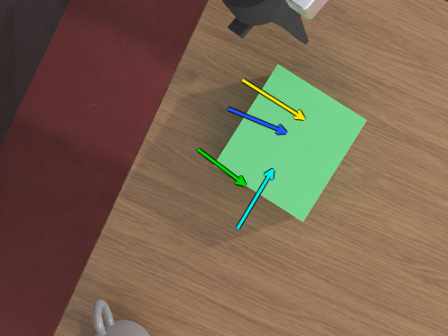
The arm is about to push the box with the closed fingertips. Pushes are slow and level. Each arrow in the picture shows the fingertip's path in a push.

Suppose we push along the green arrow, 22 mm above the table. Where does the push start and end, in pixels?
From [198, 149] to [244, 184]

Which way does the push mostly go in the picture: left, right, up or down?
right

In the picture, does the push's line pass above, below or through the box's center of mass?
Below it

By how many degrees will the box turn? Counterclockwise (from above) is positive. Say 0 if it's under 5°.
21
